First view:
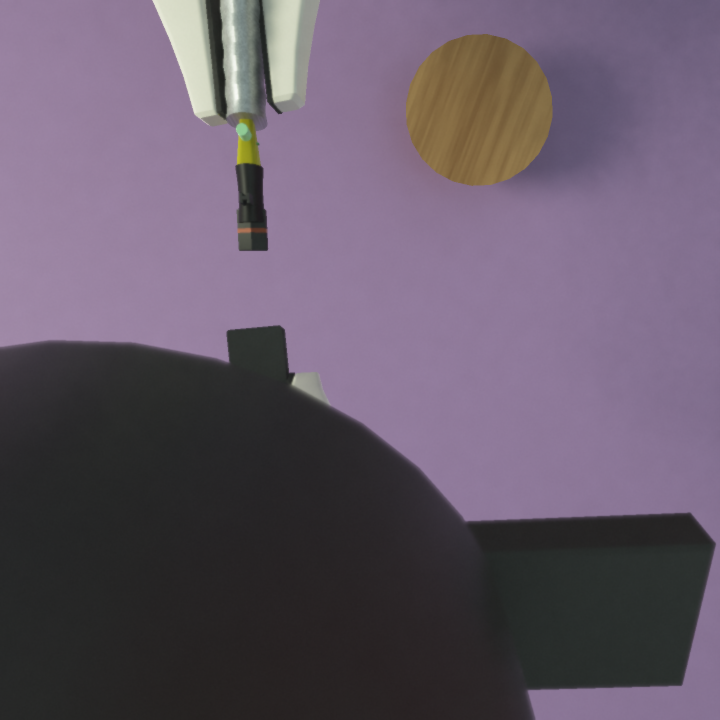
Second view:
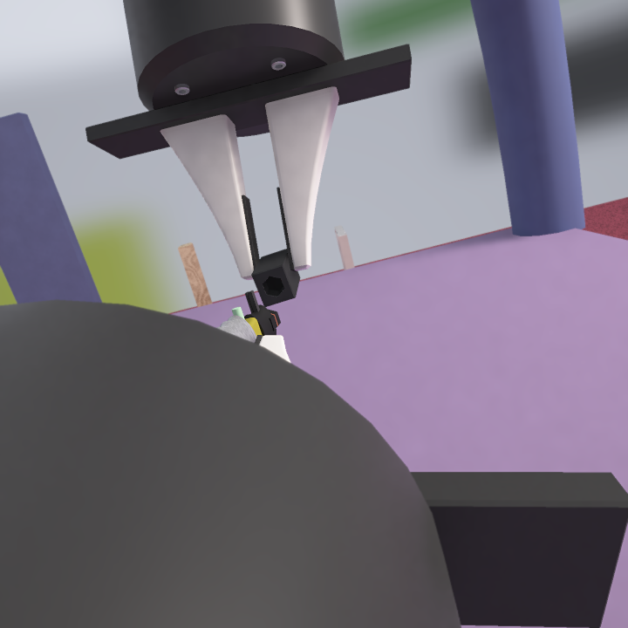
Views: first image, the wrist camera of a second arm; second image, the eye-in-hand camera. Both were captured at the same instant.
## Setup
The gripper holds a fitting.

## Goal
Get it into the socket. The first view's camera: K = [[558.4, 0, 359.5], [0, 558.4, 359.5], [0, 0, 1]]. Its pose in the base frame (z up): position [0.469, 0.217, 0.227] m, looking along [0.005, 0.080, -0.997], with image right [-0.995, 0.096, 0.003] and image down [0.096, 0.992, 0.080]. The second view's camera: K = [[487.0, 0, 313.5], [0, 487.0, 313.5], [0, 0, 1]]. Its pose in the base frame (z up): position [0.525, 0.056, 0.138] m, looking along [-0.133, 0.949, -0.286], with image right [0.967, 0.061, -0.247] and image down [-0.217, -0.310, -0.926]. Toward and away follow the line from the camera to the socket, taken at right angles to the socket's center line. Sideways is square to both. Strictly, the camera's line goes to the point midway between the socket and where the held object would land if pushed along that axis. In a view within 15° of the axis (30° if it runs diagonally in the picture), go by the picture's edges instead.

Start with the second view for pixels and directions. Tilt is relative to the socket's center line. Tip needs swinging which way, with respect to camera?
Toward the camera.
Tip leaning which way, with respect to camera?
Away from the camera.
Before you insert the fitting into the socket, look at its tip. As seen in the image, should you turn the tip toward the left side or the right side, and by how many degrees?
The left side, 8.6 degrees
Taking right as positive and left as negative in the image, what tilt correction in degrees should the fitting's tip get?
-8.6°
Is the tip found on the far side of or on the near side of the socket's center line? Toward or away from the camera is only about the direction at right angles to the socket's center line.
far side
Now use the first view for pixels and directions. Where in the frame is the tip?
[253, 250]
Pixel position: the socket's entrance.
[256, 328]
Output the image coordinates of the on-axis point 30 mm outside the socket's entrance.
[243, 194]
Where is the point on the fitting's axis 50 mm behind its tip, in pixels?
[241, 15]
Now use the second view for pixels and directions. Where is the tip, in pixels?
[270, 319]
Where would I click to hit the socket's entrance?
[273, 286]
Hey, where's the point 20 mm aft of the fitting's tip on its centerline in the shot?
[252, 337]
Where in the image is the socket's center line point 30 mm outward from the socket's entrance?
[260, 319]
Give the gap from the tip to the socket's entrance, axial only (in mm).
18 mm
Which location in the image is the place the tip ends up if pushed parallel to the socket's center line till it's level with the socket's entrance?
[276, 299]
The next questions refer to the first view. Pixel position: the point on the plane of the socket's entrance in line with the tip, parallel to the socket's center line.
[261, 329]
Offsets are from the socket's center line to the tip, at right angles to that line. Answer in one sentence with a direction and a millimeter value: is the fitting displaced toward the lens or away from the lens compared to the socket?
It is displaced 5 mm away from the lens.
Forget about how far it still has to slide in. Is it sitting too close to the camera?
No
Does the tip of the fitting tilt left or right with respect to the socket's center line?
left
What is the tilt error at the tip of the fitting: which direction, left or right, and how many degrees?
Left, 2.8°
